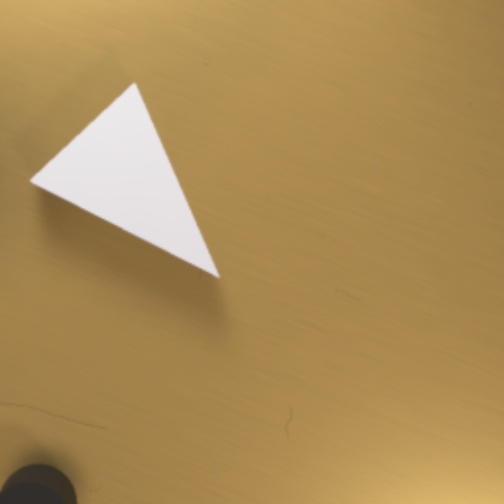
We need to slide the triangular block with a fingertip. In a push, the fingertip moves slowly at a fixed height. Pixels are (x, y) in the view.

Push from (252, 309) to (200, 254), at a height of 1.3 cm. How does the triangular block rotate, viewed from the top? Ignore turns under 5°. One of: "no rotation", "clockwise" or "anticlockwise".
no rotation
